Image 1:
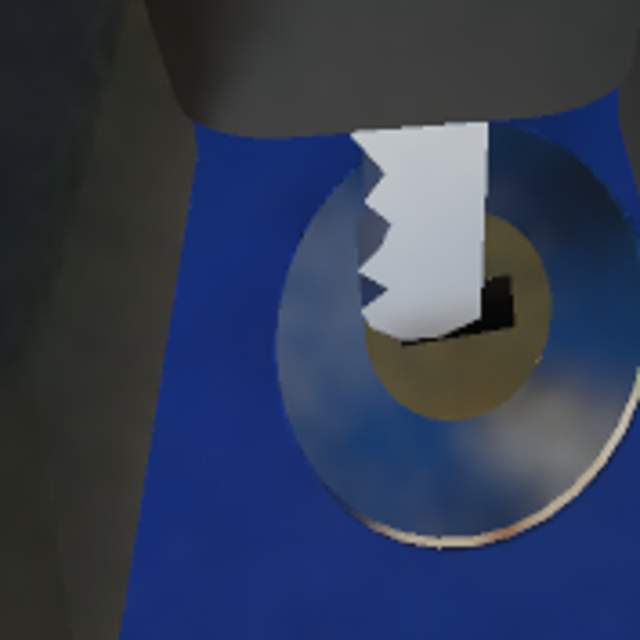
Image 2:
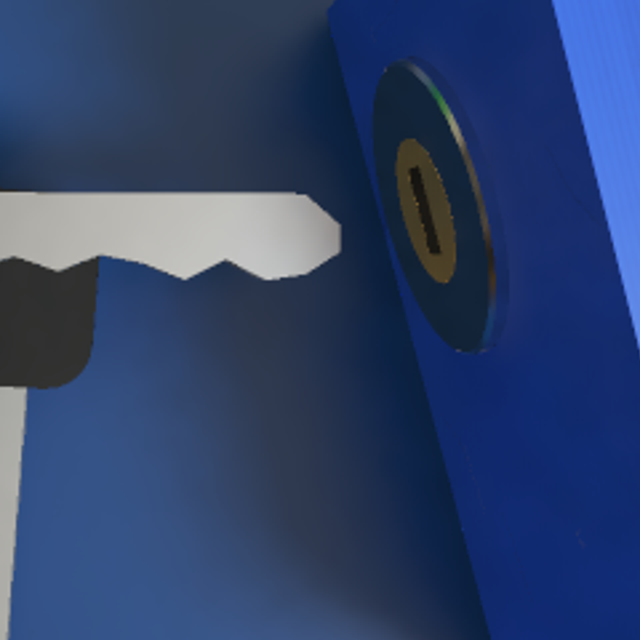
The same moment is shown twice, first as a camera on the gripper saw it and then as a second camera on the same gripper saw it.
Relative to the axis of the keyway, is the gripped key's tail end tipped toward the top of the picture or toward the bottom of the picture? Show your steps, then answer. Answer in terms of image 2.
Leading end at (336, 239)
20 mm back along its center line: (98, 240)
If it were straight, that would be at (107, 301)
The difference has a component of 61.4 px toward the top of the picture
At about 12.24 px/mm, that's 61.4 / 12.24 = 5.0 mm
Its tail end leans asin(5.0 / 20) = 14° that way, so its leading end points toward the bottom of the picture
Answer: up
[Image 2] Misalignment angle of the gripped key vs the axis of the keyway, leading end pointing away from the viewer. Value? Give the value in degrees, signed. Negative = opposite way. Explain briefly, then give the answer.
If it were straight, the gripped key would be seen about 77° from end-on
It's seen about 76° from end-on
Its tail end leans 77 - 76 = 1° toward the viewer, so its leading end points away from the viewer
Answer: 1
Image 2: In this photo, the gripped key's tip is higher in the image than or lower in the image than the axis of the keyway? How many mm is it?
lower, 0.3 mm
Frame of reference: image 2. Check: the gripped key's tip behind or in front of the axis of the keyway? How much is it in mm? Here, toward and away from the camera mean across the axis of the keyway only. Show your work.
Image 2: leading end at (336, 239), keyway at (424, 211)
Image 1: leading end at (419, 314), keyway at (456, 310)
Let g be the gap along the axis, d the offset away from image 2's camera, and s the offset downward in image 2
s ≈ 0.3 mm
In image 2 it looks 7.9 mm out along the axis: 0.95 g + 0.31 d = 7.9
In image 1 it looks 1.4 mm out along the axis: 0.37 g + 0.76 d + 0.53 s = 1.4
Solving: g = 9.3 mm, d = -2.9 mm
Answer: in front, 2.9 mm
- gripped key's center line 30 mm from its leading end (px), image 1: (408, 114)
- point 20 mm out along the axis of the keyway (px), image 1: (372, 205)
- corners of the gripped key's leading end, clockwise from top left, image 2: (332, 226), (340, 225), (340, 251), (332, 252)
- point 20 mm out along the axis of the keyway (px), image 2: (210, 269)
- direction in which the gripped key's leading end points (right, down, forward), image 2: [0.98, -0.01, 0.21]
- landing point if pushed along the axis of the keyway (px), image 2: (435, 212)
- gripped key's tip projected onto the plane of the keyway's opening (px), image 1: (456, 356)
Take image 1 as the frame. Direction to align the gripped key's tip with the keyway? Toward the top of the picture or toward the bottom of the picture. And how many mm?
up, 2.9 mm
